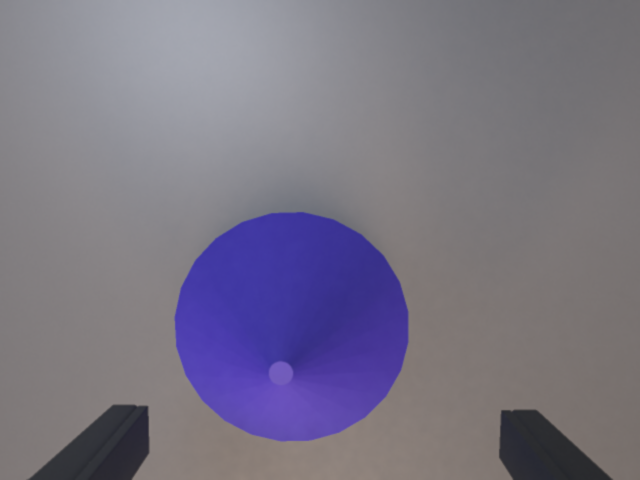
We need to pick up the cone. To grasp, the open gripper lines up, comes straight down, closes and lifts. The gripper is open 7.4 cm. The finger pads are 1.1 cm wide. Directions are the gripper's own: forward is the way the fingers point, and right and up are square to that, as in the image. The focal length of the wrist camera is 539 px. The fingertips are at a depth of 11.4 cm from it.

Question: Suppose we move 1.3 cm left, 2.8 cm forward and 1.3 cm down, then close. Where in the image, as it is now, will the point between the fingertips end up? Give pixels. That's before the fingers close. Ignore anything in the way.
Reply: (276, 431)

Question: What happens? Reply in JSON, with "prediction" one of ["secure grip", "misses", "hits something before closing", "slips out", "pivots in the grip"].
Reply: {"prediction": "slips out"}
